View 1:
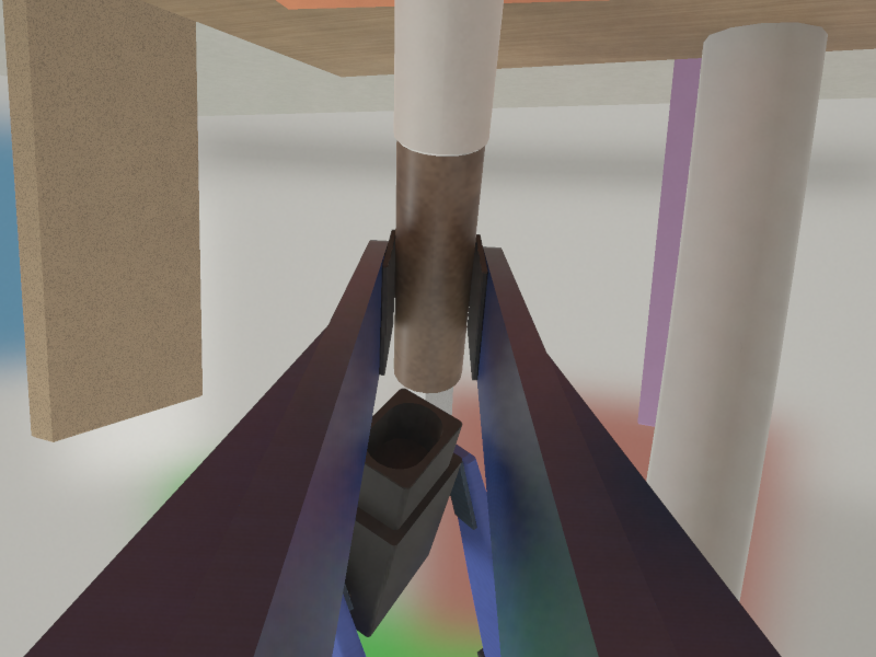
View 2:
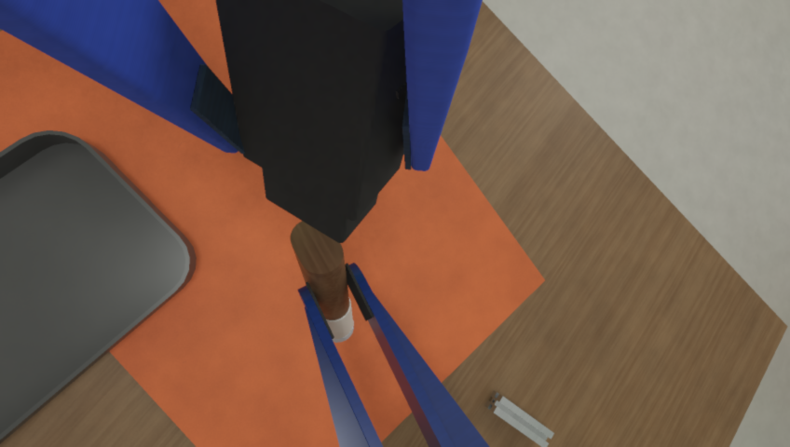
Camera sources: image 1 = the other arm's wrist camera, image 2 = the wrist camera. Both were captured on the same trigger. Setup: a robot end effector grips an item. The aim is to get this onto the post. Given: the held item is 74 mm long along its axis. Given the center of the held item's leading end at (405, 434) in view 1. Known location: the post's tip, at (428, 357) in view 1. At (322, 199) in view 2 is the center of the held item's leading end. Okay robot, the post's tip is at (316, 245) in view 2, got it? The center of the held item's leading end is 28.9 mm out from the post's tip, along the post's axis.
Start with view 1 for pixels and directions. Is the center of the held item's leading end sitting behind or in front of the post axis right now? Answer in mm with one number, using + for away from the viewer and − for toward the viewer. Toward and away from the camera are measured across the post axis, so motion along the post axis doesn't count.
0

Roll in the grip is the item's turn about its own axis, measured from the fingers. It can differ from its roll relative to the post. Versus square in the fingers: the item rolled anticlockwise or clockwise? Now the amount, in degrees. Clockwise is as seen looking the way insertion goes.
Clockwise, 23°

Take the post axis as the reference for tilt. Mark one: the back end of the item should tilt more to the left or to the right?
right

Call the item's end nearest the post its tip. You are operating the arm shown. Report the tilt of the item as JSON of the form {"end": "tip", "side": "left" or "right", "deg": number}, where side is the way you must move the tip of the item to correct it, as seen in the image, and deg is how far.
{"end": "tip", "side": "left", "deg": 8}

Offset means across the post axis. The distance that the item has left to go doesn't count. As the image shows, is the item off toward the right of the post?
No

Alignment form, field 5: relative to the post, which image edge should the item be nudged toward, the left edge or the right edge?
Right edge

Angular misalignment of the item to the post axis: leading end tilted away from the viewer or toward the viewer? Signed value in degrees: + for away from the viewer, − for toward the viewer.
-1

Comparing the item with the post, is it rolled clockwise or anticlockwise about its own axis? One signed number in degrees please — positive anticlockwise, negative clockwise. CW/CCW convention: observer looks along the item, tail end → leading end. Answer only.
28

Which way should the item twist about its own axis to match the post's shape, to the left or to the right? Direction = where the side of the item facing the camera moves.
Right
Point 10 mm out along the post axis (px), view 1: (427, 386)
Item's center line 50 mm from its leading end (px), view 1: (379, 533)
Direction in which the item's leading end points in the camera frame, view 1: [0.20, -0.75, -0.63]
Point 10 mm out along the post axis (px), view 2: (313, 232)
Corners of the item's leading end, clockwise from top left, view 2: (263, 197), (305, 159), (378, 201), (341, 245)
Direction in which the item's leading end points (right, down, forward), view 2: [-0.18, 0.57, 0.80]
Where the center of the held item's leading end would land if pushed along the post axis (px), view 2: (329, 239)
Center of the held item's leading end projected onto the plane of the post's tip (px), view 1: (407, 357)

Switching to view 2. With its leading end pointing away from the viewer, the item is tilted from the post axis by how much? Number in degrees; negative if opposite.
-3

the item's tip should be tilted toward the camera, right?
no

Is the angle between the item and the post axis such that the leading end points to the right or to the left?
Left

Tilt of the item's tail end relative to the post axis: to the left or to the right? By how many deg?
Right, 8°

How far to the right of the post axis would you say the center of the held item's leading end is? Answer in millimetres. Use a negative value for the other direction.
5
